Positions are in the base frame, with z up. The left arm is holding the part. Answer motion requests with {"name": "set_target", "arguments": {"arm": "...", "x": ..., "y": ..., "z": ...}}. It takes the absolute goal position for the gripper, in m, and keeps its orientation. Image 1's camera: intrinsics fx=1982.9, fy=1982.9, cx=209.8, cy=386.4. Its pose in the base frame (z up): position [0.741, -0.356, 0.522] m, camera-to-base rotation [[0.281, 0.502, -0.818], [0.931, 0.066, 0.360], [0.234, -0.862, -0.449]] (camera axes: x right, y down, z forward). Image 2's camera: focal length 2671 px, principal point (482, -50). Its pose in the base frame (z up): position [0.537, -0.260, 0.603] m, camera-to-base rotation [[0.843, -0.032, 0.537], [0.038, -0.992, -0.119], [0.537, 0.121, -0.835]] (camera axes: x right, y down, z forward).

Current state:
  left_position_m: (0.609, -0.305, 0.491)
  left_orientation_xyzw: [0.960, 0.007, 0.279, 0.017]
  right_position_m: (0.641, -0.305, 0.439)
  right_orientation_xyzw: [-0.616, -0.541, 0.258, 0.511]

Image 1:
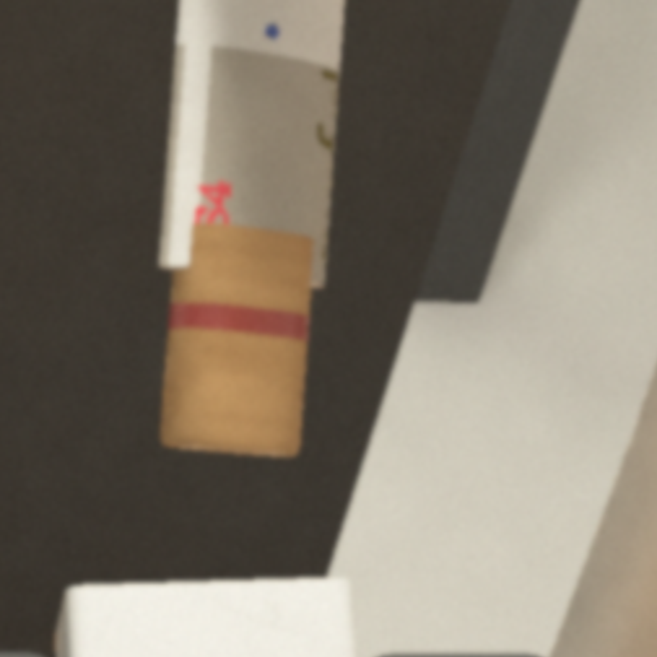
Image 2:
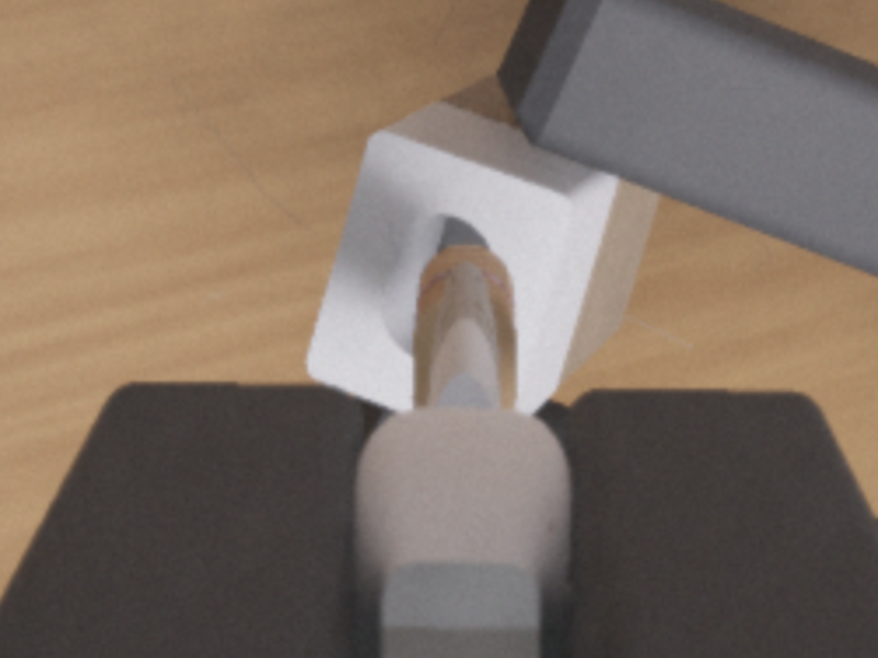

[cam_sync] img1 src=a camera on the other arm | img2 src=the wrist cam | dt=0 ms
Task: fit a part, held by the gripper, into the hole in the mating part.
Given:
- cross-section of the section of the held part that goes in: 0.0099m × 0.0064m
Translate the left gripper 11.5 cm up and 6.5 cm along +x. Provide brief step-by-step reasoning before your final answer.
Now at (0.609, -0.305, 0.491)
Move by (0.065, 0.000, 0.115)
x: 0.609 + 0.065 = 0.674
y: -0.305 + 0.000 = -0.305
z: 0.491 + 0.115 = 0.606
=> {"name": "set_target", "arguments": {"arm": "left", "x": 0.674, "y": -0.305, "z": 0.606}}
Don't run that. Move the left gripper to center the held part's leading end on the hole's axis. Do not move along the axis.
{"name": "set_target", "arguments": {"arm": "left", "x": 0.606, "y": -0.306, "z": 0.487}}
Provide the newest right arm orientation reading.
[-0.616, -0.541, 0.258, 0.511]
